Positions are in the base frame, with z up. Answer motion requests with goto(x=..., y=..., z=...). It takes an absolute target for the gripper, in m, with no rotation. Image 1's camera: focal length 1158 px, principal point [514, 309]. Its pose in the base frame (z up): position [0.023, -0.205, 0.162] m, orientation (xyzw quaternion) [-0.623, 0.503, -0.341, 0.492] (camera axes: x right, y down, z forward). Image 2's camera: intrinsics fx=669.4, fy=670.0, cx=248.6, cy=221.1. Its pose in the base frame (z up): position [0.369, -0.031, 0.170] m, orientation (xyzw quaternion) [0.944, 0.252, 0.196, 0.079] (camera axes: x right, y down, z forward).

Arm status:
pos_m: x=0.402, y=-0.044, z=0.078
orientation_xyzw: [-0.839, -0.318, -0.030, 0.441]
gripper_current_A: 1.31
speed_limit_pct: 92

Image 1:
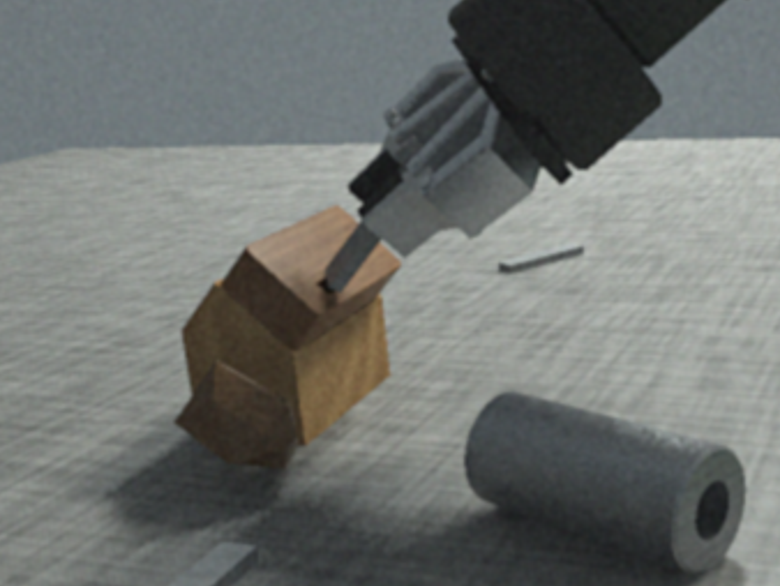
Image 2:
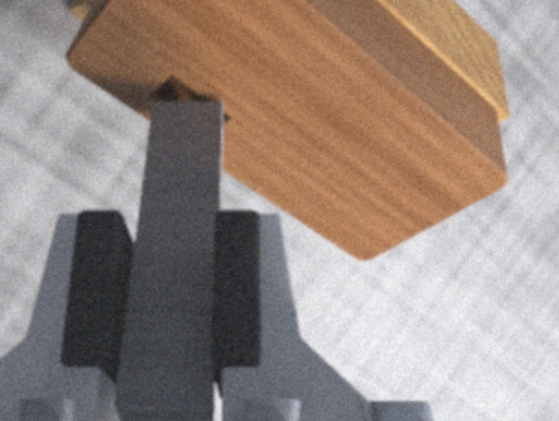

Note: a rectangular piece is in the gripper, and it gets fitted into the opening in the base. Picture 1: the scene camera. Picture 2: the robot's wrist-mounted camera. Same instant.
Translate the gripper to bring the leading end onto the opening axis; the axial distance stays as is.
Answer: goto(x=0.402, y=-0.044, z=0.078)

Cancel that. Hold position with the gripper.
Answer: goto(x=0.402, y=-0.044, z=0.078)
